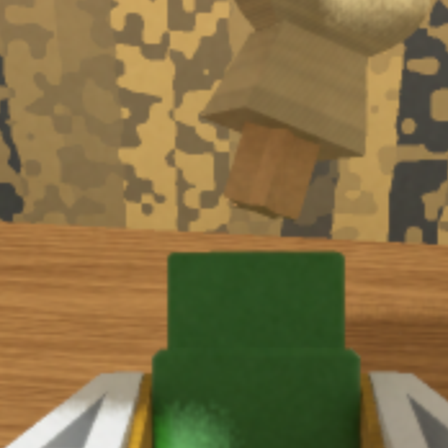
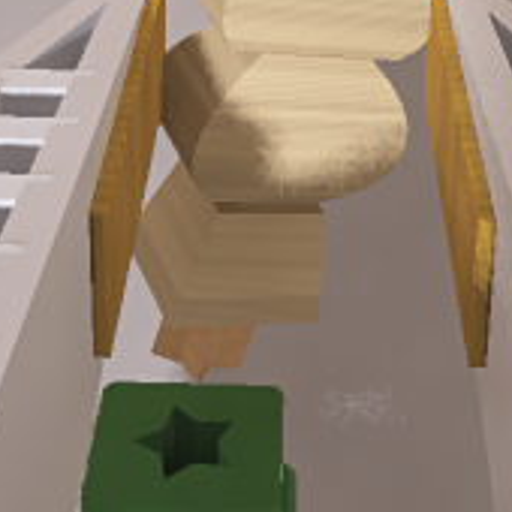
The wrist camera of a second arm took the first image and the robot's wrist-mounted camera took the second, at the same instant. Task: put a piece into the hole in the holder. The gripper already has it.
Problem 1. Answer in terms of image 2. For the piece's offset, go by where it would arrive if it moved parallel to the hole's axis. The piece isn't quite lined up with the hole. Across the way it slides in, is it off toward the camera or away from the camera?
away
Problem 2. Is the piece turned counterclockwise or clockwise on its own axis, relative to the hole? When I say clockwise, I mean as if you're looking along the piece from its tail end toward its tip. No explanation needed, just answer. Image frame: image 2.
counterclockwise
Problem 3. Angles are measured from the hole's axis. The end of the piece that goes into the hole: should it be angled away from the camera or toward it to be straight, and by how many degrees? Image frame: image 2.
Toward the camera, 2°
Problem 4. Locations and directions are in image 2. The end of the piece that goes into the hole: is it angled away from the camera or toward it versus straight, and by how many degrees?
Away from the camera, 2°
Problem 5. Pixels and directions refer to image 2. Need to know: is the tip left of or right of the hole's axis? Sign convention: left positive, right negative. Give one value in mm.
-0.7
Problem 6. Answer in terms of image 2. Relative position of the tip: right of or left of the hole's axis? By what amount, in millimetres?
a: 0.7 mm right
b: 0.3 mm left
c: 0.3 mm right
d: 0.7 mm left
a
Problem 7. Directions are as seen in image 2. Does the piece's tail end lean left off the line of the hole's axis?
no
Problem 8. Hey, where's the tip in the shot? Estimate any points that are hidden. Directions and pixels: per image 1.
(258,210)
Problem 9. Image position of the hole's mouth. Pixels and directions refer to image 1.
(256,261)
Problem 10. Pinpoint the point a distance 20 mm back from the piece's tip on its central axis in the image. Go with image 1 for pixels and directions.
(309,42)
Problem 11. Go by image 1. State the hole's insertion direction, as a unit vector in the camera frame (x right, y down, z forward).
[0.00, 1.00, -0.08]
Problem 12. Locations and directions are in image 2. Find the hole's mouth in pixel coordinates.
(187,441)
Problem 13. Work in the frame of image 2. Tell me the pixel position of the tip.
(193,352)
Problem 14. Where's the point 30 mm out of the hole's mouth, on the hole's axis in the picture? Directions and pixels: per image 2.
(184,161)
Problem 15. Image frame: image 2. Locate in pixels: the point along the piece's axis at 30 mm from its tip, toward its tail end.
(288,87)
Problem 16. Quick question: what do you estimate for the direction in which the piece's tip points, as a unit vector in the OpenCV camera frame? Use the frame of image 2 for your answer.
[-0.30, 0.90, 0.33]
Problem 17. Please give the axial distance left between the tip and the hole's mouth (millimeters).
6.4 mm
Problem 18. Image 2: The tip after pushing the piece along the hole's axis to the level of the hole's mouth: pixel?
(194,407)
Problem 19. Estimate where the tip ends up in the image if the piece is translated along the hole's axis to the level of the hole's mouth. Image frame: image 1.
(258,266)
